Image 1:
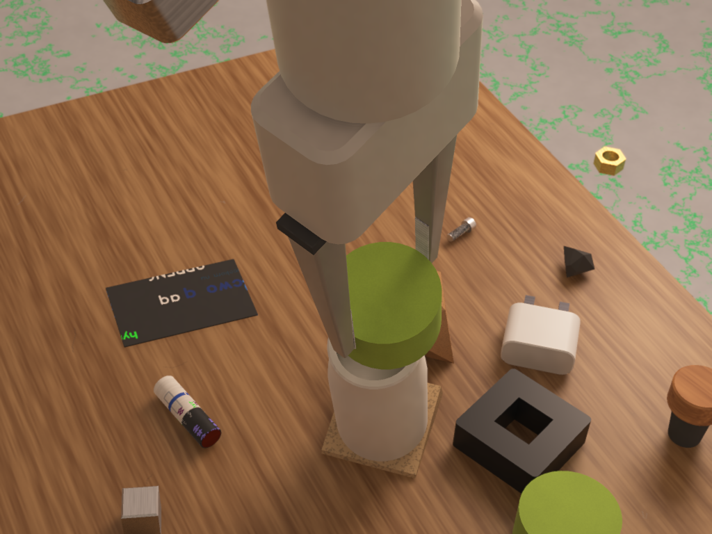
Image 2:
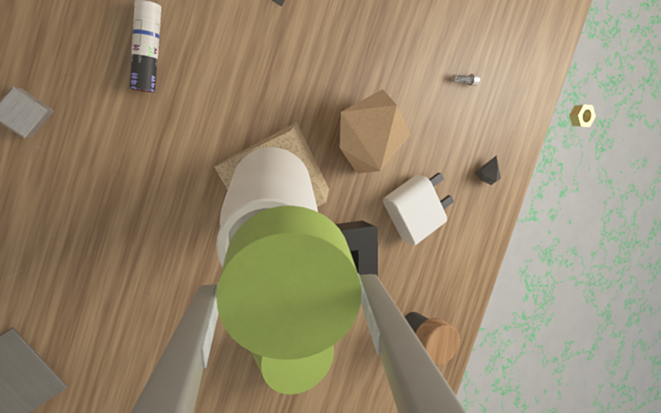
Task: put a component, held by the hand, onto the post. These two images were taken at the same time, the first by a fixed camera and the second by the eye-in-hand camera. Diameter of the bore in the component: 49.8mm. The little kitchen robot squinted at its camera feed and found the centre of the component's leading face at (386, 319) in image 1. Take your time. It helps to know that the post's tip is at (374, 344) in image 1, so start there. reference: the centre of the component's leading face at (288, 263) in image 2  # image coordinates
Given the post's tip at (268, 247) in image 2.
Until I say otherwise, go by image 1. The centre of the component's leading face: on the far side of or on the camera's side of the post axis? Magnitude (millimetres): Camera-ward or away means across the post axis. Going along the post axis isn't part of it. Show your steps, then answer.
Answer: Image 1: leading end at (386, 319), post at (374, 344)
Image 2: leading end at (288, 263), post at (268, 247)
Let g be the gap along the axis, d the offset away from image 1's camera, and s the offset to the right in image 1
s ≈ 6.9 mm
In image 1 it looks 11.6 mm out along the axis: 0.42 g + 0.91 d - 0.01 s = 11.6
In image 2 it looks 6.5 mm out along the axis: 0.42 g - 0.7 d + 0.58 s = 6.5
Solving: g = 15.4 mm, d = 5.7 mm
=> far side, 5.7 mm
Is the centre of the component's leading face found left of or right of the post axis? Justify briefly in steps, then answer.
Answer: Leading end at (386, 319), post at (374, 344)
Gap along the axis ≈ 15.5 mm
Pushed straight on, it lands at (387, 332)
Its miss has a component of 13.7 px right
Scale that way ≈ 2.0 px/mm
Offset = 13.7 / 2.0 = 6.8 mm
=> right
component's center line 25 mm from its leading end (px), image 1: (384, 296)
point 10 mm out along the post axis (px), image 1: (373, 335)
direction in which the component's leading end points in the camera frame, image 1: [0.06, 0.47, 0.88]
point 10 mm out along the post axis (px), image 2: (268, 257)
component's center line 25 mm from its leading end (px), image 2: (289, 293)
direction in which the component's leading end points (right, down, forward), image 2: [-0.11, -0.32, 0.94]
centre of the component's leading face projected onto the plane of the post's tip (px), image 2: (287, 248)
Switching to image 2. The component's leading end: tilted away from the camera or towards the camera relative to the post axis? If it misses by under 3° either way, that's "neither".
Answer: neither
